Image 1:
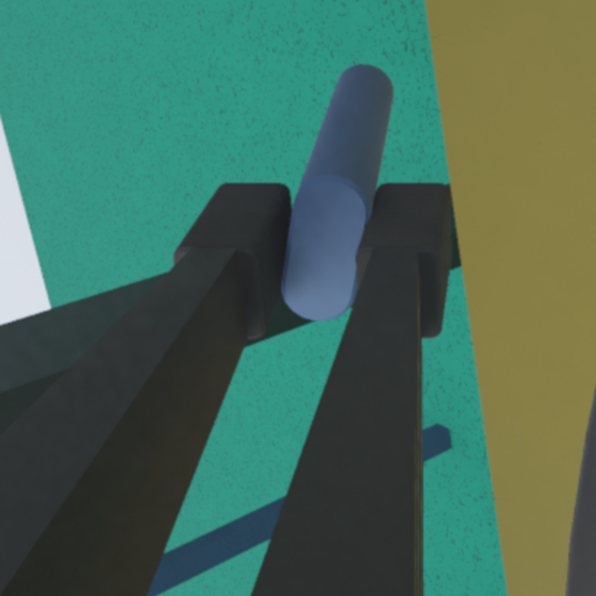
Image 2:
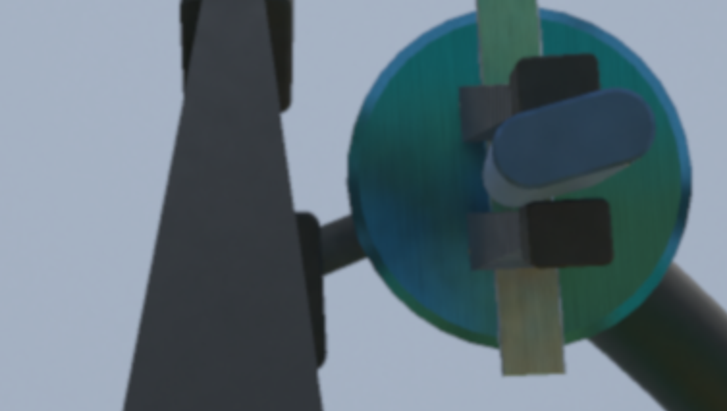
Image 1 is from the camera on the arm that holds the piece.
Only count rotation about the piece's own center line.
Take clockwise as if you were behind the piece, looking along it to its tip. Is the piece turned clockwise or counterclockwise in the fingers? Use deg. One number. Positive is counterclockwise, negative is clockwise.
-13

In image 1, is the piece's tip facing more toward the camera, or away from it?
away

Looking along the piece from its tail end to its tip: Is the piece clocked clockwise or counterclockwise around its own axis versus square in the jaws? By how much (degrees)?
13° clockwise

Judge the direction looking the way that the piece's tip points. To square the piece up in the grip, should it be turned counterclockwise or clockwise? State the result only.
counterclockwise
